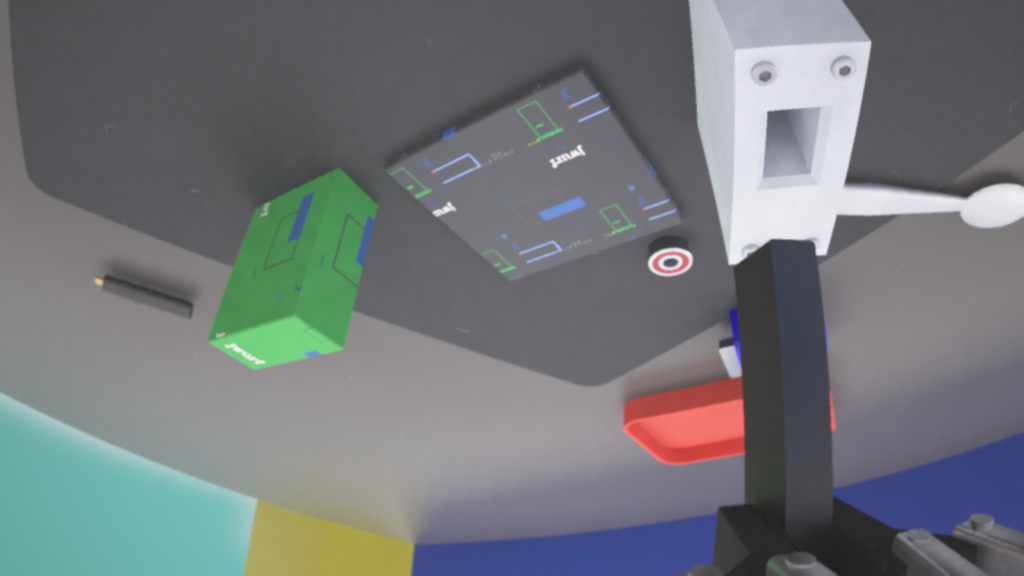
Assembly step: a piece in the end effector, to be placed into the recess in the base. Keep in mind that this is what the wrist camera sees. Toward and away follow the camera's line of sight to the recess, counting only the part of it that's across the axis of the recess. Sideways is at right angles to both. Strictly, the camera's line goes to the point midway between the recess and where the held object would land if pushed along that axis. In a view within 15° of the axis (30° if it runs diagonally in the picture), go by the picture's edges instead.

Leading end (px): (771,251)
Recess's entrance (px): (792,150)
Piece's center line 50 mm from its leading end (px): (786,504)
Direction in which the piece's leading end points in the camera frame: [0.00, -0.97, 0.24]
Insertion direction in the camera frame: [0.05, -0.83, 0.56]
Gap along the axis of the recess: 19.6 mm
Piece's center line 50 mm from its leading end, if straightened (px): (817,498)
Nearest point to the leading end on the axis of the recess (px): (817,220)
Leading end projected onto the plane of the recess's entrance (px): (753,181)
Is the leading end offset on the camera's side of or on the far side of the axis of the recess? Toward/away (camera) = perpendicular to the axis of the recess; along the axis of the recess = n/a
Far side
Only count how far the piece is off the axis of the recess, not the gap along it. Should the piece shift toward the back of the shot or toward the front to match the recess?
Toward the front
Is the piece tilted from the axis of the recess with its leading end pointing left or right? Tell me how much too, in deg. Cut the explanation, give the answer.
Right, 8.1°
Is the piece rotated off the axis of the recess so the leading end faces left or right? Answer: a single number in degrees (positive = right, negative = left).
8.1
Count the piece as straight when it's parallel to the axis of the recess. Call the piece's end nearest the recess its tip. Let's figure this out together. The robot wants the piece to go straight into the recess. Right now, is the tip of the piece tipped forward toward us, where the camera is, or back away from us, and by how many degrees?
Forward toward us, 18.7 degrees.
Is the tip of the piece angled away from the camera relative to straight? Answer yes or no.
no
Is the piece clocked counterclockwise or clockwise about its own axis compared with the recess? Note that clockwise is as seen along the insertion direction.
Clockwise
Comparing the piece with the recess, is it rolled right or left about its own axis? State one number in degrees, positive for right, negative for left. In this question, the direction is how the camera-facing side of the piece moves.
17.1
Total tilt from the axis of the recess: 20.3°
